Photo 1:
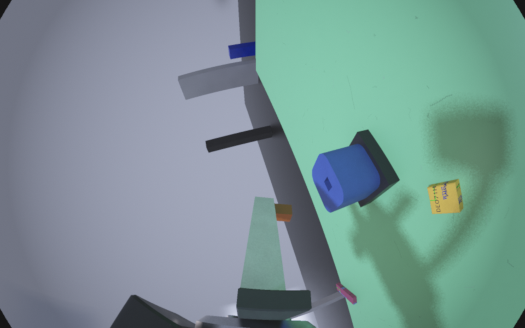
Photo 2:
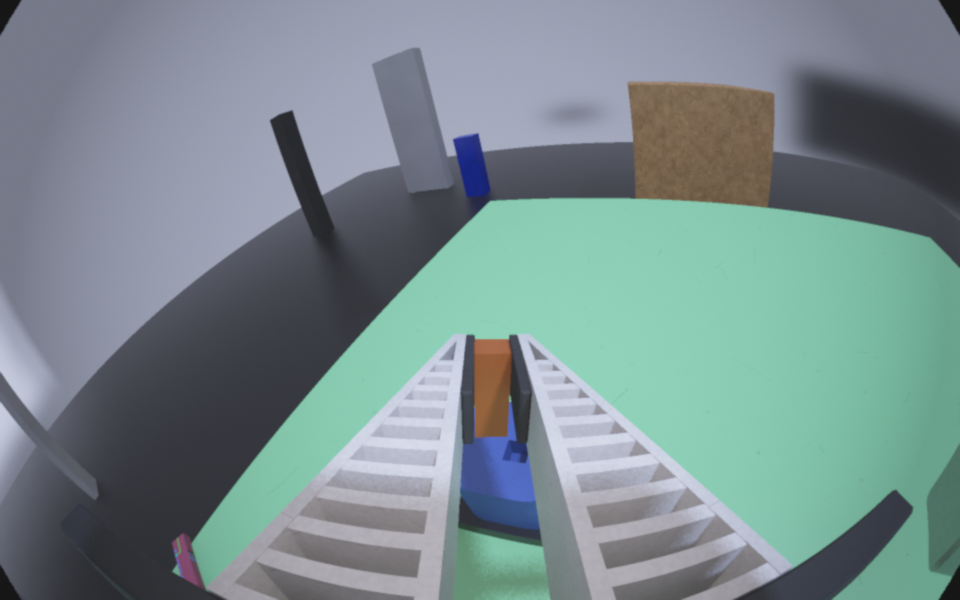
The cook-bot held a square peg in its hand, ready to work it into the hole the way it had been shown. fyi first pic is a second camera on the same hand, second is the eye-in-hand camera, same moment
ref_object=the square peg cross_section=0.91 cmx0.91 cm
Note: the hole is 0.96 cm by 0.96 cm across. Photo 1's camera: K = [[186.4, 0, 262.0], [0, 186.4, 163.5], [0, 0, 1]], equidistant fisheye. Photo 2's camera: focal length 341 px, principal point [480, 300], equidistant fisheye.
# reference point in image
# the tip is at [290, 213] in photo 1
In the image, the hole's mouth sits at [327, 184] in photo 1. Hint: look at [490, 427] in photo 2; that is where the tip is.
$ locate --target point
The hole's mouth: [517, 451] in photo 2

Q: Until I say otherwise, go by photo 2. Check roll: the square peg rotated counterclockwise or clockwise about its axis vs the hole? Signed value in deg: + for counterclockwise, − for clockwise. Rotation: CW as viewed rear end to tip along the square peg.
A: 20
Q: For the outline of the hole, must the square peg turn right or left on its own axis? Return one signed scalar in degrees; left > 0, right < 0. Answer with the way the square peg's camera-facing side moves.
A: 20
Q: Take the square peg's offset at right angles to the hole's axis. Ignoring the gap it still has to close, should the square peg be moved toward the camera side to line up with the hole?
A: No
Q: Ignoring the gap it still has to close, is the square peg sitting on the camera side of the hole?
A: Yes
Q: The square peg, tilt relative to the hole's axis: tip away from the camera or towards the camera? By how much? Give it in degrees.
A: 16° towards
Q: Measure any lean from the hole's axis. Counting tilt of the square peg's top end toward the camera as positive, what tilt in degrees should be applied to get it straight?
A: 16°
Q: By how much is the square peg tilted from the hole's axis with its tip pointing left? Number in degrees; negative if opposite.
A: 15
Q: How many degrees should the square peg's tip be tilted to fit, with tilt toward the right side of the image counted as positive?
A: 15°
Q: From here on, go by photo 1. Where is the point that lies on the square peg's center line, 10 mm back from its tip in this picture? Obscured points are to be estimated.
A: [277, 212]
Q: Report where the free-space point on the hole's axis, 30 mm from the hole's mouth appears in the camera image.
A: [294, 194]
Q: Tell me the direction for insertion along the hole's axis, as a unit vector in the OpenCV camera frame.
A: [0.96, -0.25, 0.14]
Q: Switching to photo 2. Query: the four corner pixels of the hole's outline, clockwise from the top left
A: [508, 439], [531, 443], [525, 463], [502, 459]
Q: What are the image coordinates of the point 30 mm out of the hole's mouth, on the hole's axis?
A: [505, 407]
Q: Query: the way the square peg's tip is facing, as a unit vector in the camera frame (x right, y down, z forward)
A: [0.00, 0.96, 0.29]
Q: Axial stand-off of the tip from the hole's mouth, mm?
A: 38.1 mm
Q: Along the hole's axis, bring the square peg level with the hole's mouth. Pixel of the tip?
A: [509, 480]
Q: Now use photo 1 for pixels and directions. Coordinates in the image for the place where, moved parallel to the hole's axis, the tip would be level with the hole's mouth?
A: [334, 198]
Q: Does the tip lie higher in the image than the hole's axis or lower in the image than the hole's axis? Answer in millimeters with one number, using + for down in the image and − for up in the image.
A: 12.6
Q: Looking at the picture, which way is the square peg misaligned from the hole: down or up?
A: Down
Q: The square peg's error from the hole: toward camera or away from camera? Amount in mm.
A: Toward camera, 4.0 mm.
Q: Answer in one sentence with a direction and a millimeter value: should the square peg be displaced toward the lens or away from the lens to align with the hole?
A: It should be displaced 4.0 mm away from the lens.
